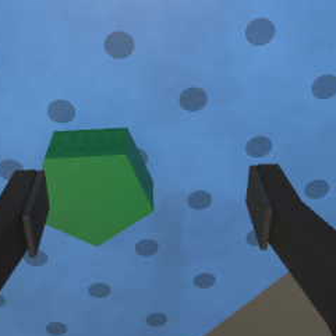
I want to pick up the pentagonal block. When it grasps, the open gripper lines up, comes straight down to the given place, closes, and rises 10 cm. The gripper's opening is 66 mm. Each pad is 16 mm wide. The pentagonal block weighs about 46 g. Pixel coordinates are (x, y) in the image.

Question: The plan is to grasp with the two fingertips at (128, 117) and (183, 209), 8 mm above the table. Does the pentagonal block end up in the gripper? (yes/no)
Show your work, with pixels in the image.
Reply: Way in: clear.
The fingers overlap it by 13 mm from their tips.
They only catch its edge, so the first finger pushes it aside.
Answer: no
